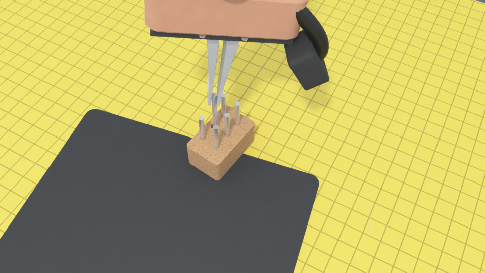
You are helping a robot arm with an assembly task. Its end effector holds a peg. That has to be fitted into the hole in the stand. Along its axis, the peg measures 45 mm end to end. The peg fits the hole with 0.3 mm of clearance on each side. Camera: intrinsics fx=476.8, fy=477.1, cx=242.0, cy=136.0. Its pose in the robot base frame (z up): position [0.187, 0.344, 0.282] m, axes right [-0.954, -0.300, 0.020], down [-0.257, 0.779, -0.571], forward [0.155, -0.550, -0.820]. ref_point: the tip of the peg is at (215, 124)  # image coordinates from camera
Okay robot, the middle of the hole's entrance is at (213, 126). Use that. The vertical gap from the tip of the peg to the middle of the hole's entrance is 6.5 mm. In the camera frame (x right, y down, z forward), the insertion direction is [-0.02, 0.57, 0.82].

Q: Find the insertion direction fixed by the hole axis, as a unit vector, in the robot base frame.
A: [0.00, 0.00, -1.00]
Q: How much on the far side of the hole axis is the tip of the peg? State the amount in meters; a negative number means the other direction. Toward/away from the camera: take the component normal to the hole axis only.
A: -0.0020
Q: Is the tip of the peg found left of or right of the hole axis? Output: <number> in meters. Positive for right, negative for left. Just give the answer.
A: 0.0022
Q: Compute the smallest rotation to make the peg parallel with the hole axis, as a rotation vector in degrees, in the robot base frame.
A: [0, 0, 0]
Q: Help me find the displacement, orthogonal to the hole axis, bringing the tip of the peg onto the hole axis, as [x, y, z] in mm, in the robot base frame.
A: [2.8, -1.0, 0.0]
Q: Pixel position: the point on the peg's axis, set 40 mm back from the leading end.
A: (214, 98)
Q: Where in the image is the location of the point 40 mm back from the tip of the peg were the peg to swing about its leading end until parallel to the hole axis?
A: (214, 98)
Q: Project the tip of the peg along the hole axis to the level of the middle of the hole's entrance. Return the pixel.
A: (215, 127)
